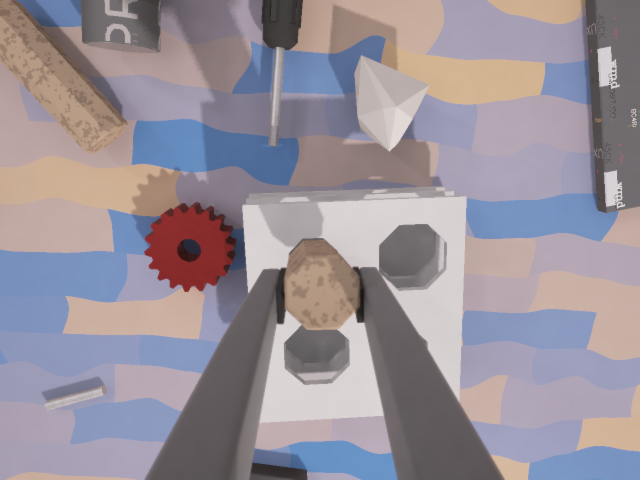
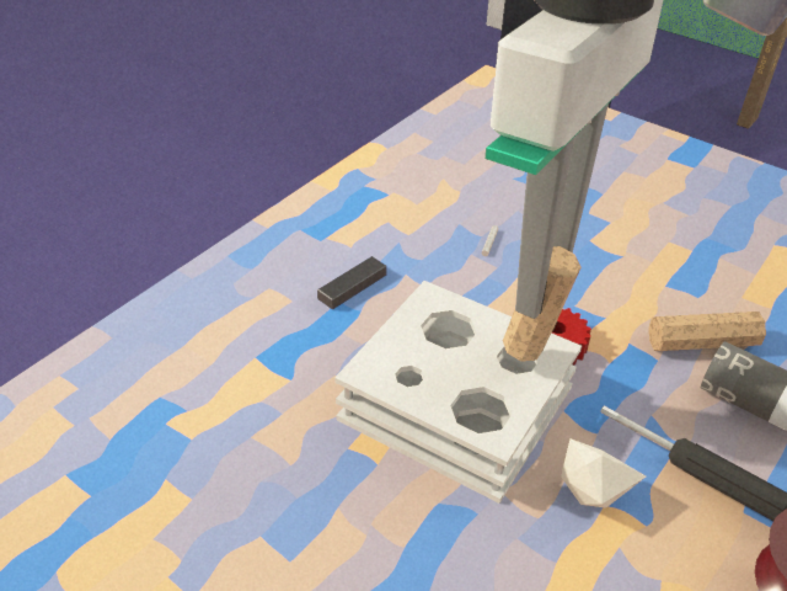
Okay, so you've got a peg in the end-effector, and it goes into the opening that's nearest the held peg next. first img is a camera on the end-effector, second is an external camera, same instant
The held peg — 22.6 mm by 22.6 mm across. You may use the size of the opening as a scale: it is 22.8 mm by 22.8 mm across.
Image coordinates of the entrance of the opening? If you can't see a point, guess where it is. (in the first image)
(313, 262)
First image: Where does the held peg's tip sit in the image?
(314, 265)
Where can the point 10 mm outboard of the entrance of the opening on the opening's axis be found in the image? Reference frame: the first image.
(314, 268)
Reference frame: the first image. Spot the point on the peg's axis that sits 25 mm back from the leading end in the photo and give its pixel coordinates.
(316, 272)
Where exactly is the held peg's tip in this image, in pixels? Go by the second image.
(522, 346)
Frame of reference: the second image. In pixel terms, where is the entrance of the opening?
(517, 358)
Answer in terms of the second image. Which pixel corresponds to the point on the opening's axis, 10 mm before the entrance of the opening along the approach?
(519, 347)
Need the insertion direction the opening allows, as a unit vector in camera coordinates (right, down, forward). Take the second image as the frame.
[-0.02, 0.74, 0.67]
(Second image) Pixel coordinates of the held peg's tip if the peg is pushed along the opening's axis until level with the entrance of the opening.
(519, 360)
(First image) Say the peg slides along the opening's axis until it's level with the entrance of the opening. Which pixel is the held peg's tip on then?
(313, 258)
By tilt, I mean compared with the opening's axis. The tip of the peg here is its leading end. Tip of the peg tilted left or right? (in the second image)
Left
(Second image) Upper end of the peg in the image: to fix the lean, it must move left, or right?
left
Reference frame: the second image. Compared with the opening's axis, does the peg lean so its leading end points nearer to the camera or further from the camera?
further
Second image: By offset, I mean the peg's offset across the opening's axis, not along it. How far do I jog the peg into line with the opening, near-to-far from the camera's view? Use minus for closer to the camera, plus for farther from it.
+1 mm
